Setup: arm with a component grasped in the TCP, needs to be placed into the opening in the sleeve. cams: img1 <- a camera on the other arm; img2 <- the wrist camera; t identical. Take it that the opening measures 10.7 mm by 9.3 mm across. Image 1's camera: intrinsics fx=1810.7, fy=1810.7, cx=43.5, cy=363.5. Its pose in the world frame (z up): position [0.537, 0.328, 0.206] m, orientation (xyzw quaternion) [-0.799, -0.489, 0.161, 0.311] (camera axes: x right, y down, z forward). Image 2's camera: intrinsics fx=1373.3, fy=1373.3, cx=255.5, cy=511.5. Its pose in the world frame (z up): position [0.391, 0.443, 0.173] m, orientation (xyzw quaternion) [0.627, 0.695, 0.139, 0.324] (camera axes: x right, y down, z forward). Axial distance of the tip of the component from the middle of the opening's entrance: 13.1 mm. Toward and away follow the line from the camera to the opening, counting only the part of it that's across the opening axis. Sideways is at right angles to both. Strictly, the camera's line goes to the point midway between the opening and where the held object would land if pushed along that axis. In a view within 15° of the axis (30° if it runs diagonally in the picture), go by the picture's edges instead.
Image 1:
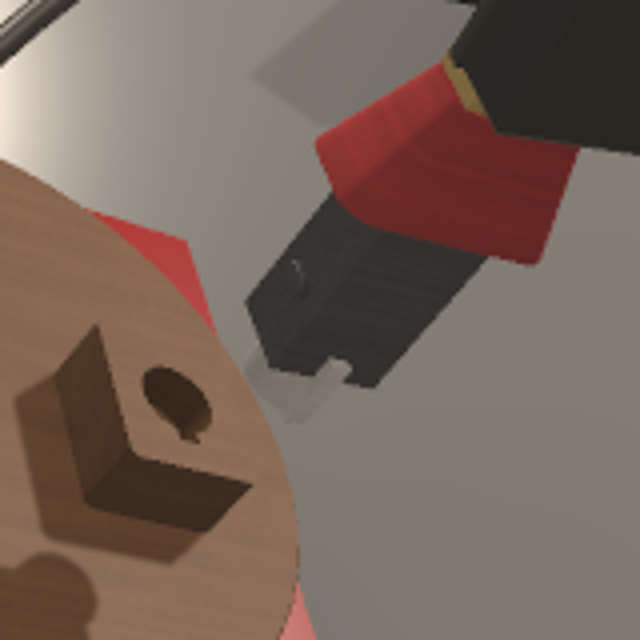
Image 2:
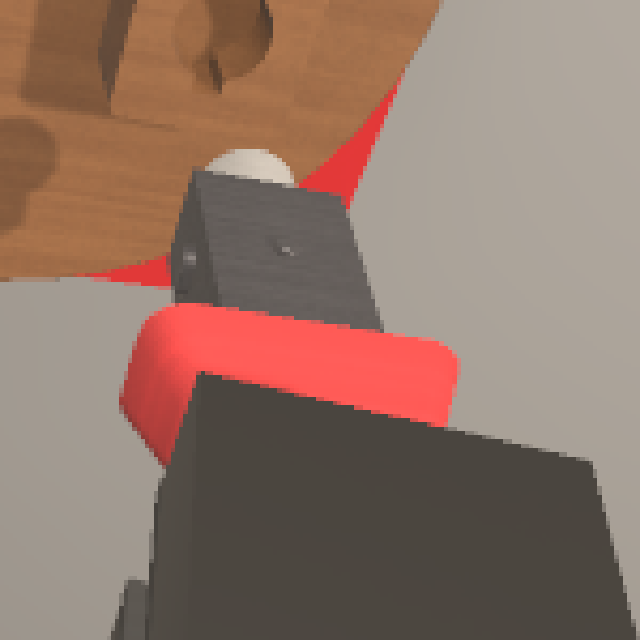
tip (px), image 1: (278, 381)
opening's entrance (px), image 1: (177, 399)
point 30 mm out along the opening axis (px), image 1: (343, 215)
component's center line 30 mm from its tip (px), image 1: (450, 176)
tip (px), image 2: (244, 190)
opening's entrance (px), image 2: (223, 34)
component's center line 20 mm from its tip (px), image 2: (277, 331)
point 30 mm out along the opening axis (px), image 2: (294, 228)
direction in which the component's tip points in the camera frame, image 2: [-0.13, -0.71, 0.69]
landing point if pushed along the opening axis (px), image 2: (218, 112)
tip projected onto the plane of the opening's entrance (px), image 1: (207, 457)
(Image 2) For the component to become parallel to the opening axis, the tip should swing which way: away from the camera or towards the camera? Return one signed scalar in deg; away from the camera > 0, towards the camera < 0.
-2
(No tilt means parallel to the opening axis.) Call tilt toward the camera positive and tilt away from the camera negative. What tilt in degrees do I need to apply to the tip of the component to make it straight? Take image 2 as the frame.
+2°
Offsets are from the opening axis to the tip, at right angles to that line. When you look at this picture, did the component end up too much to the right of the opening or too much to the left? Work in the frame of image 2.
left
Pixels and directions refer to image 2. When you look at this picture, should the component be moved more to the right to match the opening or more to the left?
right
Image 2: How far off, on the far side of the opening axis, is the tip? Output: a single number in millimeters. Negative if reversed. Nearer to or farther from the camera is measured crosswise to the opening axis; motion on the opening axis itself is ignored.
7.3
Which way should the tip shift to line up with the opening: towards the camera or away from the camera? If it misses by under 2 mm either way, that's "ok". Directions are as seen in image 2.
towards
